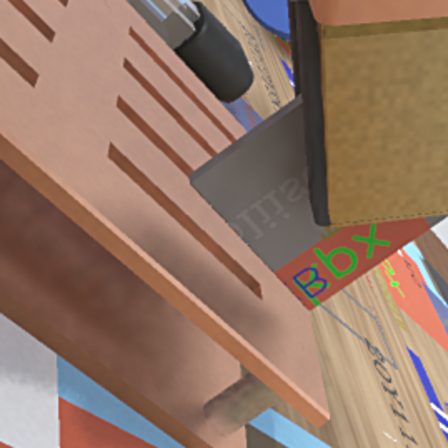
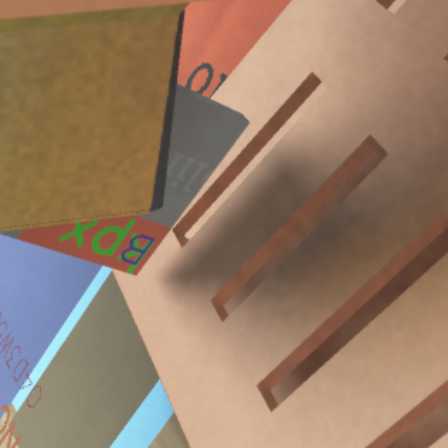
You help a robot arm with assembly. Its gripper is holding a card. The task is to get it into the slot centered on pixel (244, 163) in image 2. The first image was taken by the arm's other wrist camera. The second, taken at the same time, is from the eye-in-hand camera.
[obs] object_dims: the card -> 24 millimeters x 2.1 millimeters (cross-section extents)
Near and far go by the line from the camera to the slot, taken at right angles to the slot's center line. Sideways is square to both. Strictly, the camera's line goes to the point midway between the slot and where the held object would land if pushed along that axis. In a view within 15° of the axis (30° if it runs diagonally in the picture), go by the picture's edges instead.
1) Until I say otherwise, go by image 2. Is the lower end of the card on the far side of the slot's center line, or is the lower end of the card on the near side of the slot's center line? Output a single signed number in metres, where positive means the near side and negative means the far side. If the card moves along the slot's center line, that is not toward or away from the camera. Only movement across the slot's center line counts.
-0.0021

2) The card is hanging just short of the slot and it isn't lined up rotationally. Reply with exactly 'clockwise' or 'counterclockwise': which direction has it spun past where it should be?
counterclockwise

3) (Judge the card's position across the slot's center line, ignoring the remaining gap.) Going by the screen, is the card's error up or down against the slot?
The error is down on the screen.

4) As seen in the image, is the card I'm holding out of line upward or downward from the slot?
downward

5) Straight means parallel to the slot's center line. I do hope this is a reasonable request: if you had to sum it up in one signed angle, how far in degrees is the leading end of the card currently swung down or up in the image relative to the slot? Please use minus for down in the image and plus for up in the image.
+4°

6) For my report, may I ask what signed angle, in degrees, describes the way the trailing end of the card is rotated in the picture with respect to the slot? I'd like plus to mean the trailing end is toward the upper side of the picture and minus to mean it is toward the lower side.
-4°

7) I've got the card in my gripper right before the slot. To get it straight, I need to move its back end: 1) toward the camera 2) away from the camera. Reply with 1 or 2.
2

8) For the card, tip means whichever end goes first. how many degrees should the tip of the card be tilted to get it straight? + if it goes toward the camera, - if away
+2°

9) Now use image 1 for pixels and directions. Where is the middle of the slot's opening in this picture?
x=190, y=225

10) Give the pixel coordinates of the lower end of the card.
x=252, y=247

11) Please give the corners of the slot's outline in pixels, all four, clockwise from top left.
x=110, y=141, x=260, y=284, x=262, y=301, x=107, y=156

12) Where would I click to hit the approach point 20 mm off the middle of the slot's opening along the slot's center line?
x=325, y=123

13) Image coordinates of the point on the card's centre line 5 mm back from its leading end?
x=285, y=224

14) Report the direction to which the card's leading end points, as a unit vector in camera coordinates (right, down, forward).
[-0.82, 0.56, 0.12]

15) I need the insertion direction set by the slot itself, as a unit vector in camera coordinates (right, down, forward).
[-0.80, 0.56, 0.20]

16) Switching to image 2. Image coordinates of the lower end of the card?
x=187, y=198

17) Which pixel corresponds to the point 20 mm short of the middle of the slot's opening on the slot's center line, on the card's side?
x=121, y=96

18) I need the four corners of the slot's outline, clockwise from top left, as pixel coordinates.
x=312, y=71, x=327, y=87, x=182, y=248, x=171, y=229

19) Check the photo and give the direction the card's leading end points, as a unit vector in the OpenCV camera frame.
[0.83, 0.23, 0.51]

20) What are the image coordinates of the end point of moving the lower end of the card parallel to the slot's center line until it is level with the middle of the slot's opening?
x=206, y=207

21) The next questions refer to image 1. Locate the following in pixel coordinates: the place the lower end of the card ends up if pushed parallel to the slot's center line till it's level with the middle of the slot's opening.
x=231, y=263

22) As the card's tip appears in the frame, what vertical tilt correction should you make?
Tip tilted down

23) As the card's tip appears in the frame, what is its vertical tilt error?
Tip tilted up

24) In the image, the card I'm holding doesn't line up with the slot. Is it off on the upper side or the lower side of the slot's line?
lower

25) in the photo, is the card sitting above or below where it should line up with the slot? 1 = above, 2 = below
2
